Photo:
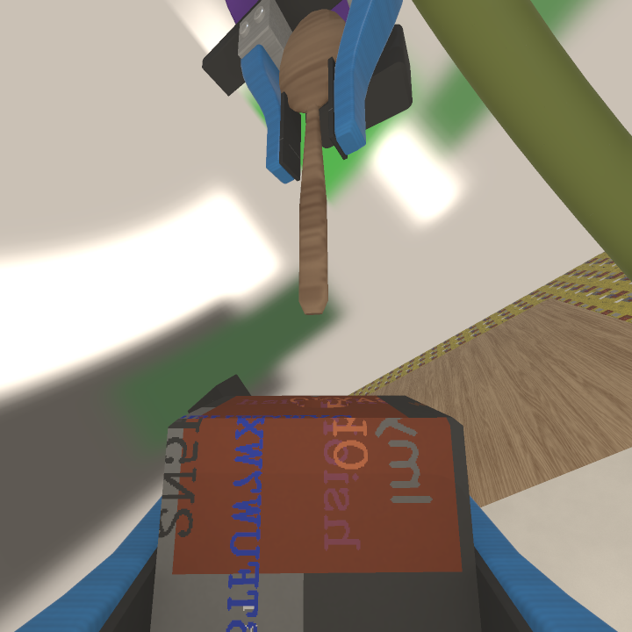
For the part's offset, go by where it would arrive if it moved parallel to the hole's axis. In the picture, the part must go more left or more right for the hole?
More right
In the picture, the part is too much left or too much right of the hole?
Too much left
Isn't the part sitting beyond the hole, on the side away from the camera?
Yes
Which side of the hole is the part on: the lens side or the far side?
the far side
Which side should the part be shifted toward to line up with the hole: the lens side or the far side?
the lens side
